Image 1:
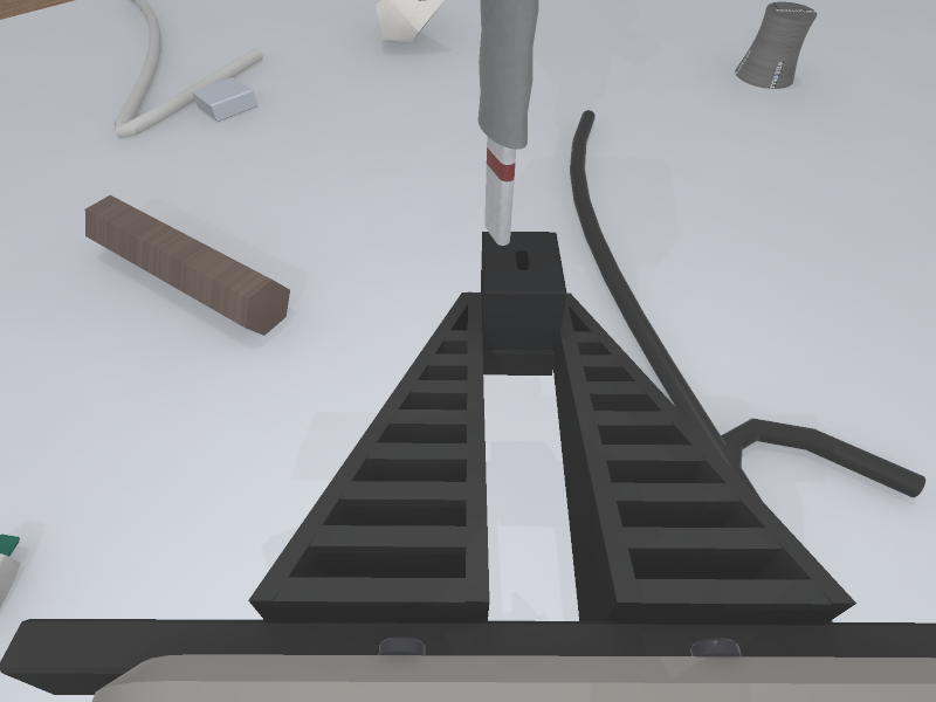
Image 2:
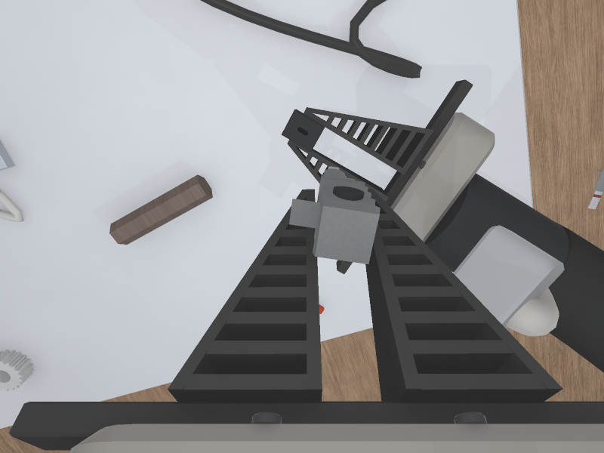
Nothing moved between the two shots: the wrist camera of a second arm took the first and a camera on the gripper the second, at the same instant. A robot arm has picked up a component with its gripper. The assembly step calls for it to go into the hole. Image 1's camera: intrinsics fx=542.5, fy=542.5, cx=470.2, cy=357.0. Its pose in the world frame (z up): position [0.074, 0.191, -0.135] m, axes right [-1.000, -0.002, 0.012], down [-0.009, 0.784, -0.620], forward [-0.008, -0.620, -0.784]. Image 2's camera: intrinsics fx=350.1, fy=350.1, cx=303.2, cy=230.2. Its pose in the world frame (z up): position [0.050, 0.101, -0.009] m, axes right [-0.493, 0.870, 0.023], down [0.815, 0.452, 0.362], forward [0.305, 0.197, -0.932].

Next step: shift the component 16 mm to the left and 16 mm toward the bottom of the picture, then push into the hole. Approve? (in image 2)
No. That move goes the wrong way. Turn the component 21.6° clockwise, as seen from its back end. Move the component 16 mm to the left and 16 mm toward the top of the picture. Then push it straight in.
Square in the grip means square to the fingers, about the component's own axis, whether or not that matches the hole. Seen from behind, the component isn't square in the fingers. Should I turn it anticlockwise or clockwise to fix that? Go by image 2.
anticlockwise
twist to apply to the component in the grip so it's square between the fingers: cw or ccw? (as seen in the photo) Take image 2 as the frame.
ccw
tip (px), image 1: (497, 234)
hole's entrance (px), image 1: (522, 259)
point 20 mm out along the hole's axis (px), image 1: (532, 159)
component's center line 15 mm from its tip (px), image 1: (502, 120)
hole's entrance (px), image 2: (302, 131)
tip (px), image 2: (333, 168)
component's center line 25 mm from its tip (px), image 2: (335, 178)
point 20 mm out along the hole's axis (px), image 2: (301, 134)
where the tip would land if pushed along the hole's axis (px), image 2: (331, 162)
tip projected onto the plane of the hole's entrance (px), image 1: (491, 344)
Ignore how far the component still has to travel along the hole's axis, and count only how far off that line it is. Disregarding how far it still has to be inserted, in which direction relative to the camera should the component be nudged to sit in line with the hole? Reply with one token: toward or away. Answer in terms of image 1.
away
